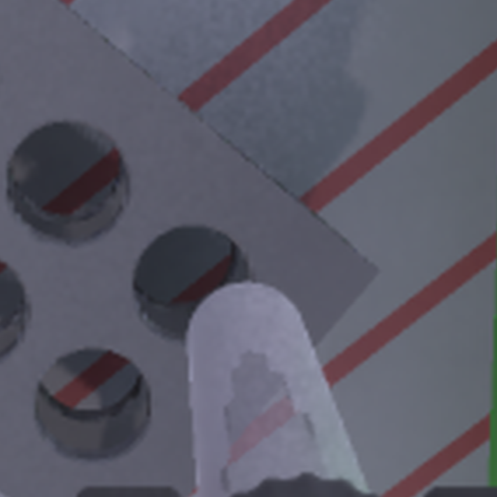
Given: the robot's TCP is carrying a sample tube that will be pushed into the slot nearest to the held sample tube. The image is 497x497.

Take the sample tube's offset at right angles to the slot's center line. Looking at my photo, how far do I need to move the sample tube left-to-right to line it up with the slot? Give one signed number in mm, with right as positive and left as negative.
-3.8 mm

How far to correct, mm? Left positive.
3.8 mm

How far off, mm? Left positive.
-3.8 mm

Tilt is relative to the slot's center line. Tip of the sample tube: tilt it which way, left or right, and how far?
4° to the left

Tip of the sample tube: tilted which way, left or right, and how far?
4° to the right
